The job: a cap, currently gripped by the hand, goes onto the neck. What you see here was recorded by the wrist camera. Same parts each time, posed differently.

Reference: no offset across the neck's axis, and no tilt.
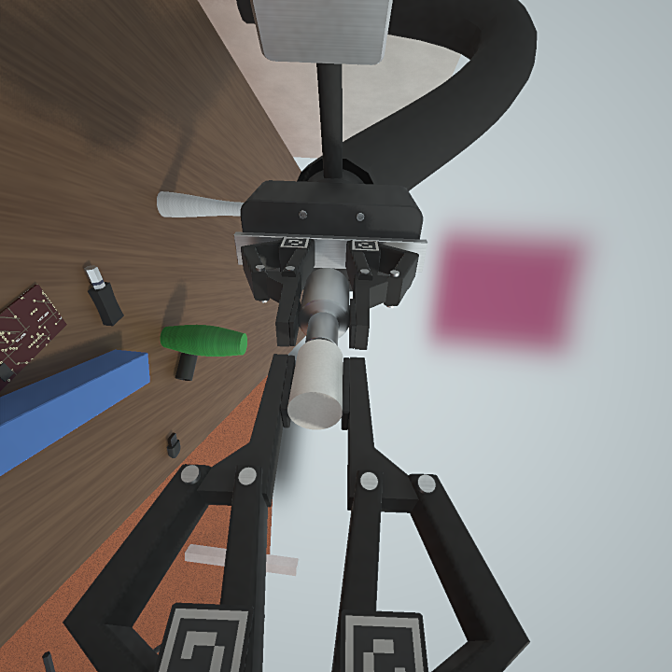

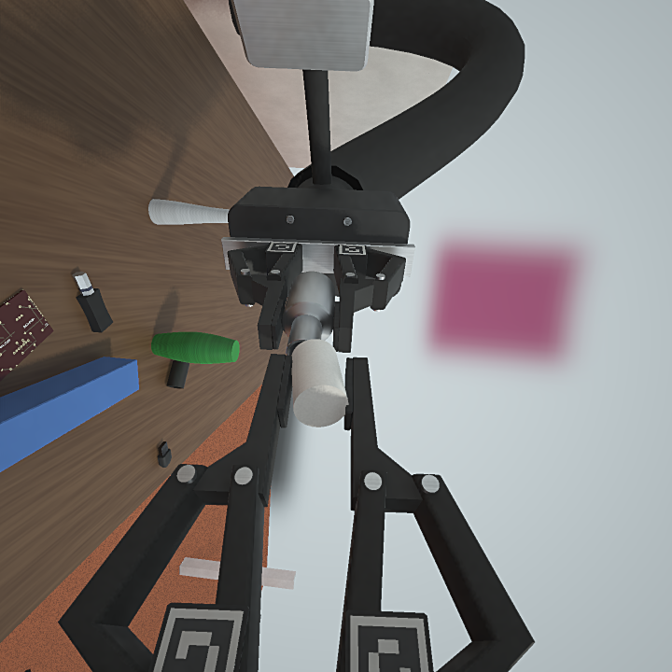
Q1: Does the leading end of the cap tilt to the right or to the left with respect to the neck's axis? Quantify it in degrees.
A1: 8° left
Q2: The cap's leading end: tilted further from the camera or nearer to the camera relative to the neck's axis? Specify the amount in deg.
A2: 5° further
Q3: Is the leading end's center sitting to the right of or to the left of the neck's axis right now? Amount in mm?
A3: 5 mm right
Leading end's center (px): (314, 358)
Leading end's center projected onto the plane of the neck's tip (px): (314, 354)

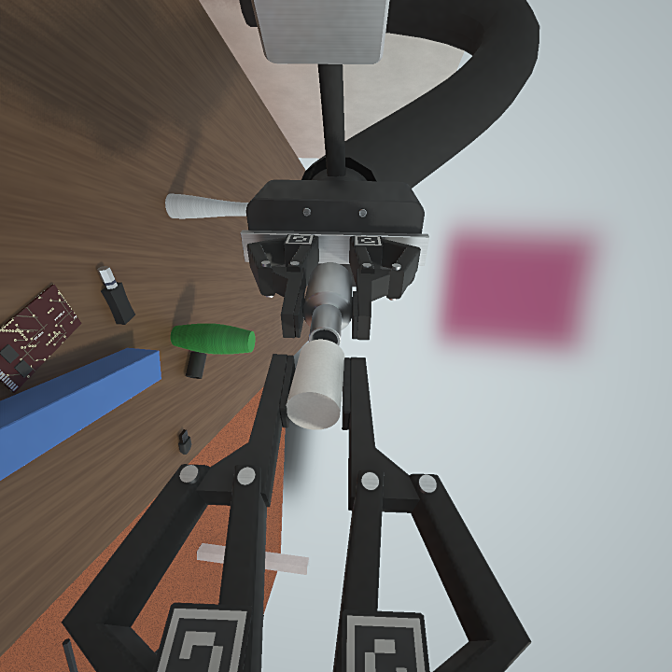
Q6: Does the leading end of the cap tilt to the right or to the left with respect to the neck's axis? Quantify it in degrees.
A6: 3° right
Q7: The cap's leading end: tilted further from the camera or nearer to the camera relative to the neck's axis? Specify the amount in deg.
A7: 0°
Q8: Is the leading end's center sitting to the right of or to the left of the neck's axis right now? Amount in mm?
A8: 0 mm
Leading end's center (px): (322, 357)
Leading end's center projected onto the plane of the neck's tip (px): (324, 340)

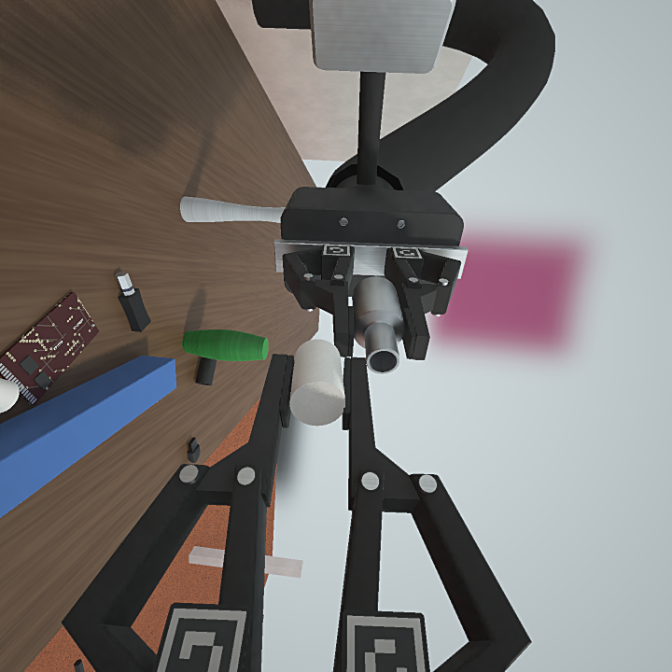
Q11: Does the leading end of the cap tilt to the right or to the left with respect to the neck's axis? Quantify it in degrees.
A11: 5° left
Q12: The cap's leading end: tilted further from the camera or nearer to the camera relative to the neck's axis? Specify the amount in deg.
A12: 8° further
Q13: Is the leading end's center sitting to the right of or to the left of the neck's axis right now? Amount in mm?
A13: 25 mm left
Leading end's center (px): (317, 358)
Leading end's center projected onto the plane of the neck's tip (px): (317, 355)

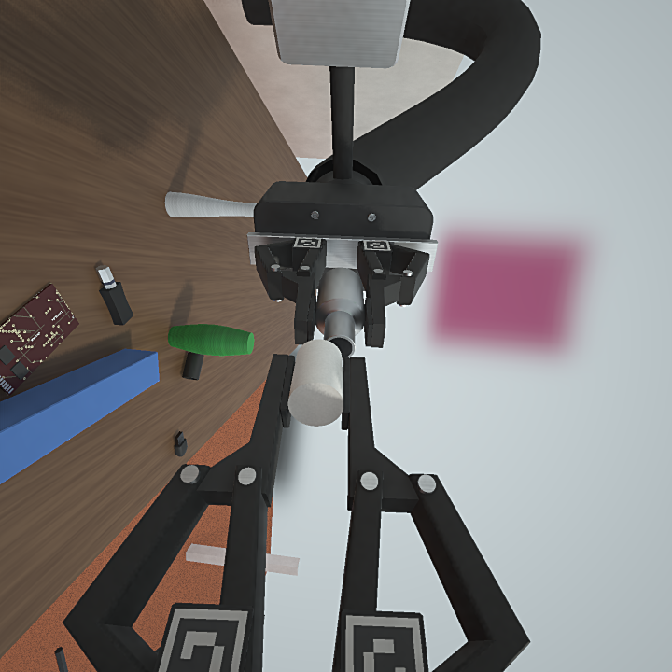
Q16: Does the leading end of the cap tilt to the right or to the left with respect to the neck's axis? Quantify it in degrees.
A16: 1° left
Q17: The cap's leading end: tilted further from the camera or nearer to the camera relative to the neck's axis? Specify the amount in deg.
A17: 7° further
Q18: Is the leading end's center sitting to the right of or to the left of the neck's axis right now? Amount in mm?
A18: 7 mm left
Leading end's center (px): (319, 358)
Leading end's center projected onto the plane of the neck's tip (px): (320, 347)

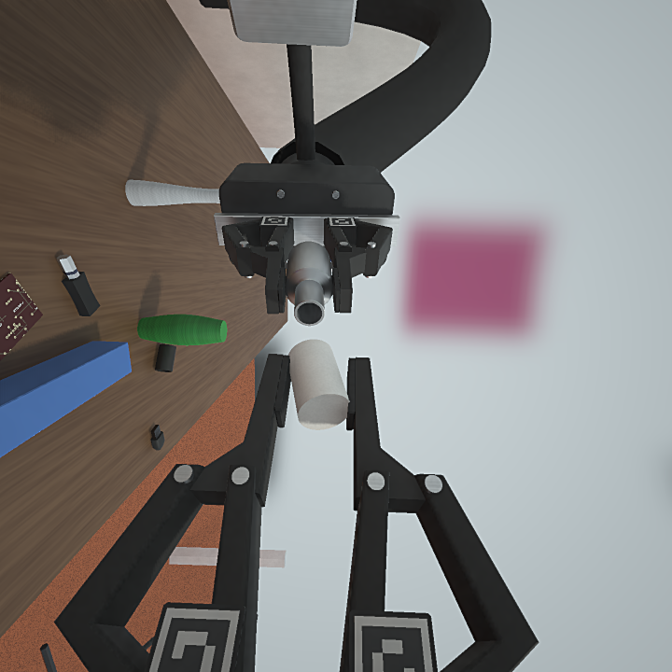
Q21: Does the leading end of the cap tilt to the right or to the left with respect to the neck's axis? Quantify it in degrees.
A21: 9° left
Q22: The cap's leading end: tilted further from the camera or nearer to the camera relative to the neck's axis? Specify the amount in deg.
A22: 2° nearer
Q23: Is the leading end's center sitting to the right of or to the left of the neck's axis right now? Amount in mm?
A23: 0 mm
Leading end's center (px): (310, 356)
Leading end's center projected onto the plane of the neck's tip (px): (310, 323)

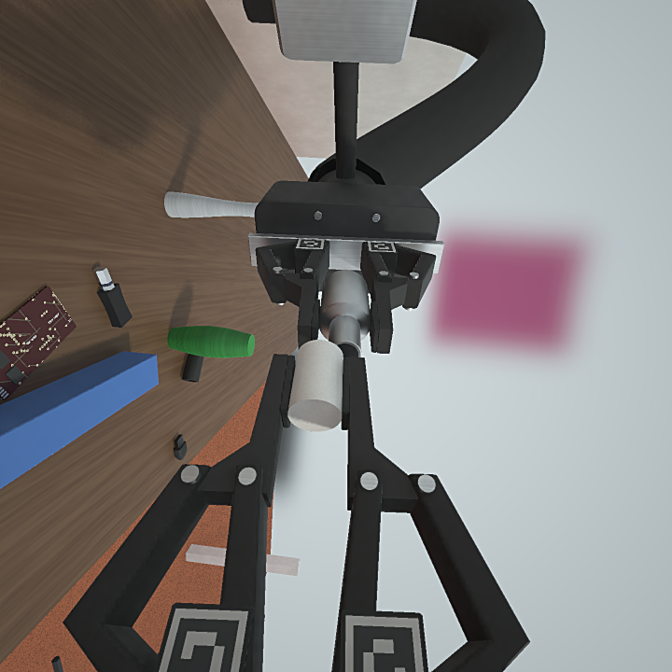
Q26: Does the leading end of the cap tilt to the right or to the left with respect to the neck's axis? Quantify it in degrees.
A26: 0°
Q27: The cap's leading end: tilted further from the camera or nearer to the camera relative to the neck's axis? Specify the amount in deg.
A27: 6° nearer
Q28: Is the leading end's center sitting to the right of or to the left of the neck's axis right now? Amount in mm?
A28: 9 mm left
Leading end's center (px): (320, 356)
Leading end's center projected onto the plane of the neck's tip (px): (320, 353)

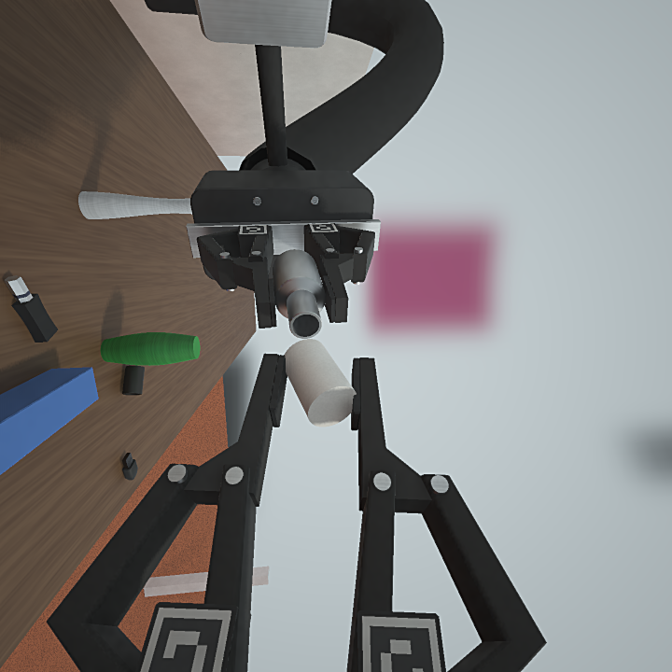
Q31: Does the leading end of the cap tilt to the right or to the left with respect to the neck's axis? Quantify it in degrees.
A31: 14° left
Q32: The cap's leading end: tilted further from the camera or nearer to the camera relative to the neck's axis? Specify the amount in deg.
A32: 2° nearer
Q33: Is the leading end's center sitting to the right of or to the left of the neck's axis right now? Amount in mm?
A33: 3 mm left
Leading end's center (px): (304, 357)
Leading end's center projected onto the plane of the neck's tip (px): (301, 339)
